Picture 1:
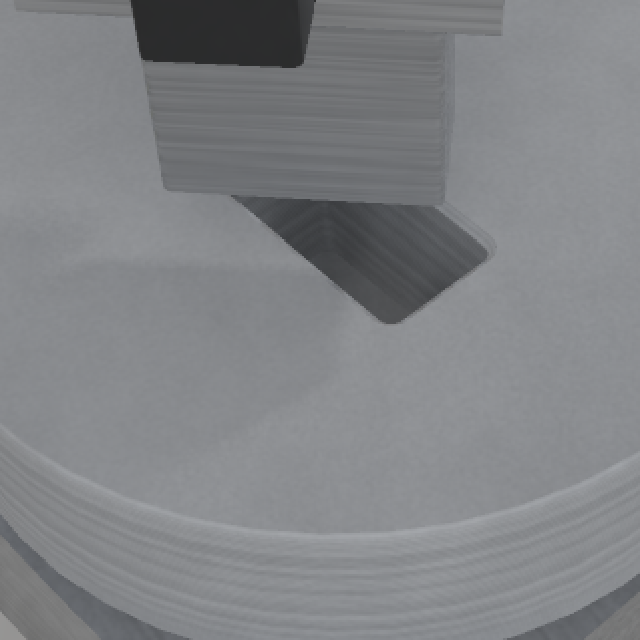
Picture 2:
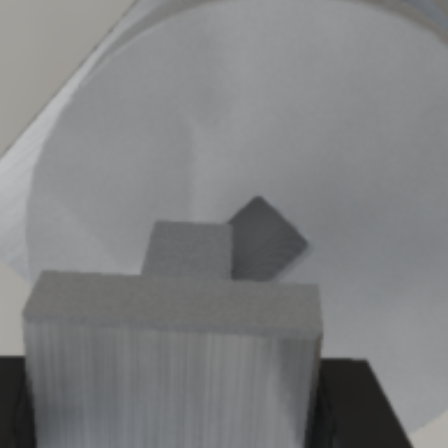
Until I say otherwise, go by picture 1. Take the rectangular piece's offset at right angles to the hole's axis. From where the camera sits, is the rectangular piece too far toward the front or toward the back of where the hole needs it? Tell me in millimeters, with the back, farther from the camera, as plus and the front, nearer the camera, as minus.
-6.9 mm
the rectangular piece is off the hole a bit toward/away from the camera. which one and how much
toward, 6.9 mm
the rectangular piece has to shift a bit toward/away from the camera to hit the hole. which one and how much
away, 6.9 mm
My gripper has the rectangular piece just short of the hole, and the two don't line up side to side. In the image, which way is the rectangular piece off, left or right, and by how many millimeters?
Left, 3.9 mm
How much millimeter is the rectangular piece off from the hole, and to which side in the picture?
3.9 mm to the left
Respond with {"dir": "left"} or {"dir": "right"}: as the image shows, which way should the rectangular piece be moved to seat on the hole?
{"dir": "right"}
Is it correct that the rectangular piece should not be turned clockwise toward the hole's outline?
No
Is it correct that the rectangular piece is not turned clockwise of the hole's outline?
Yes
